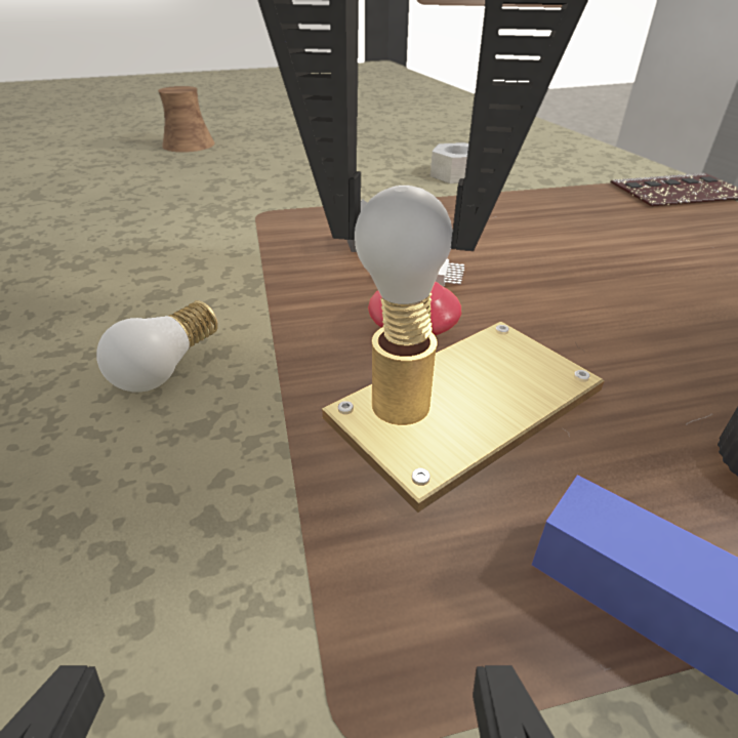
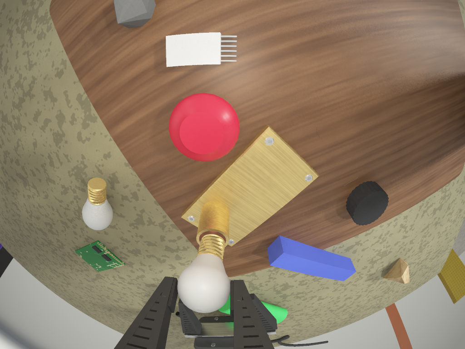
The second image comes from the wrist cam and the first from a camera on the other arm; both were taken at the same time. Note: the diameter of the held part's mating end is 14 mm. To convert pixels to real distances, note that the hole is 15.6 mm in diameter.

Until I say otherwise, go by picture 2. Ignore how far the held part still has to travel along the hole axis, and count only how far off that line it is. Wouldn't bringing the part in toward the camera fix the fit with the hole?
No
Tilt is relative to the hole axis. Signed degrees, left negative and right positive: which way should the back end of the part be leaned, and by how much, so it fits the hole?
+4.6°
